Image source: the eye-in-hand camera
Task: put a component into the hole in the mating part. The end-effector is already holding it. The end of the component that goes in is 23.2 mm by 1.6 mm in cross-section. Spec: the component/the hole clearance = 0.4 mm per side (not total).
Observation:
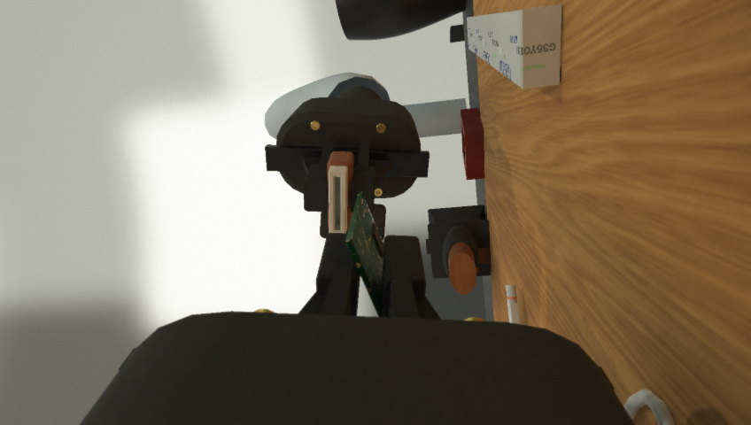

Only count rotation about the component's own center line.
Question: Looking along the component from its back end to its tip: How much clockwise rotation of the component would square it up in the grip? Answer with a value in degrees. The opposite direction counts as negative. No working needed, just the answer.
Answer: 24

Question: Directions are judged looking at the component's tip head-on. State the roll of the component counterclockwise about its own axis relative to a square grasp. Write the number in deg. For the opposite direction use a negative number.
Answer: -24

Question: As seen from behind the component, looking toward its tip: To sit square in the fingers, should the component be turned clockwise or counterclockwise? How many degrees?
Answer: clockwise, 24°

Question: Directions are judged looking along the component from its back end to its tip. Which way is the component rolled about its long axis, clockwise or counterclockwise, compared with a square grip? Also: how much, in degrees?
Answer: counterclockwise, 24°
